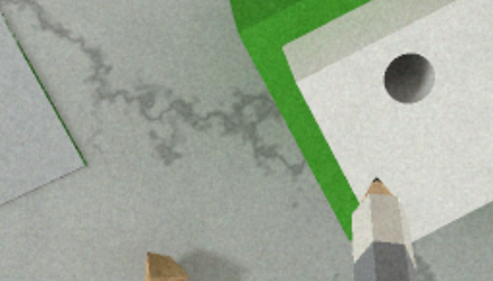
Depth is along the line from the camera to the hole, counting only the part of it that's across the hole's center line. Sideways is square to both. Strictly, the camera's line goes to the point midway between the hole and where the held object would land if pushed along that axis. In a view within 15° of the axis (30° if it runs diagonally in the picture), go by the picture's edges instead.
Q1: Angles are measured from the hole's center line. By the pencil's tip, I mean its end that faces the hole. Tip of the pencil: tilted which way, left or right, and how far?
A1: 8° to the right
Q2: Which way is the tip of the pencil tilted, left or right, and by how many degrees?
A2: Right, 8 degrees
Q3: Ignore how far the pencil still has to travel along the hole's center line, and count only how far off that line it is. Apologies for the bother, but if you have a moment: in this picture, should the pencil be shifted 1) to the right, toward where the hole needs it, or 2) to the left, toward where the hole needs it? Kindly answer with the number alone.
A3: 1
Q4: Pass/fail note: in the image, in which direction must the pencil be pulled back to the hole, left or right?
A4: Right
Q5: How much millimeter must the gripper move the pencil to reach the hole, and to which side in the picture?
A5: 17.2 mm to the right
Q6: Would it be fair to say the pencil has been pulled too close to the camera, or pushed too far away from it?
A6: pushed
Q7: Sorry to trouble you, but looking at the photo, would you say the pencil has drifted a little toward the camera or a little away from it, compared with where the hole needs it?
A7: away
